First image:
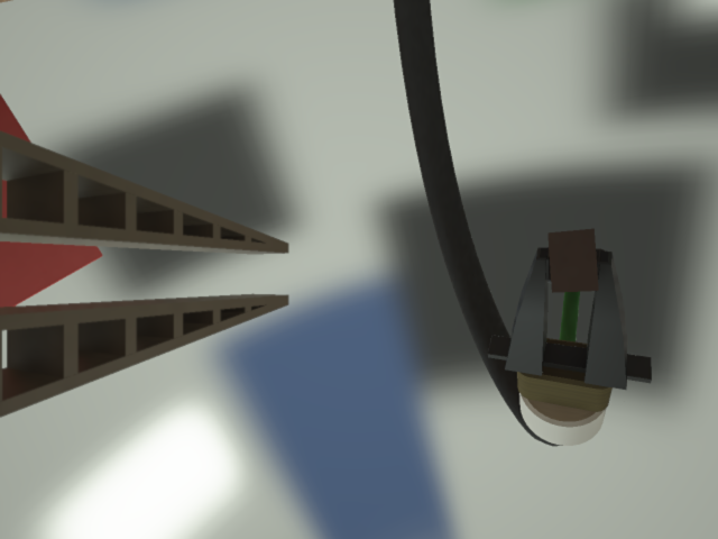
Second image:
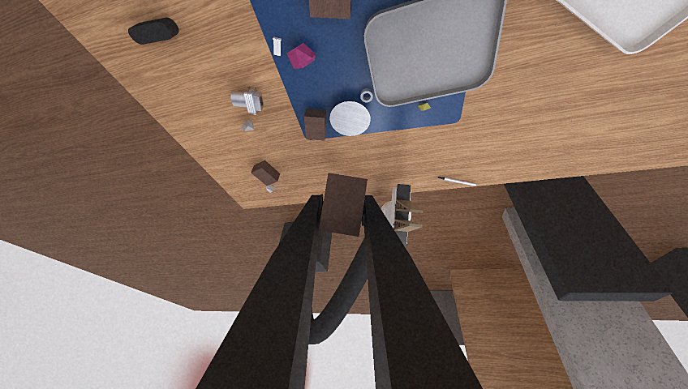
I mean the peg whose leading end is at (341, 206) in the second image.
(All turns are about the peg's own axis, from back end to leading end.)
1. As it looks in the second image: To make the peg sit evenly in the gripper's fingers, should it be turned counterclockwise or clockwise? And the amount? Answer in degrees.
Counterclockwise, 9°
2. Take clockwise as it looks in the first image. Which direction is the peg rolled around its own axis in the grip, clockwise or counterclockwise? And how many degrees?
Counterclockwise, 9°
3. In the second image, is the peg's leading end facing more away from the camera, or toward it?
Away
